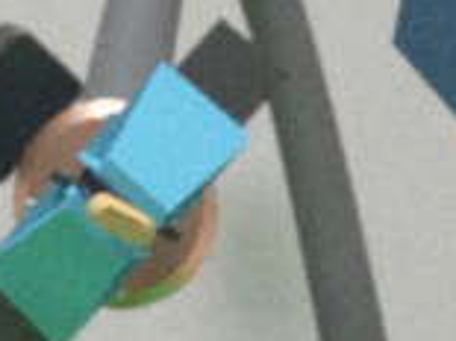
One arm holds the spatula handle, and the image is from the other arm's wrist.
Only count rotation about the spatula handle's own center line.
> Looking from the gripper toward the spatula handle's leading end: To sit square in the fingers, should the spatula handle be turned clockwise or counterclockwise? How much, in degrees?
counterclockwise, 17°
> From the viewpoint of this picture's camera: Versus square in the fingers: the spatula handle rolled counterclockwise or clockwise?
counterclockwise
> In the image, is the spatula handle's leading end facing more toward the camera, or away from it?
toward
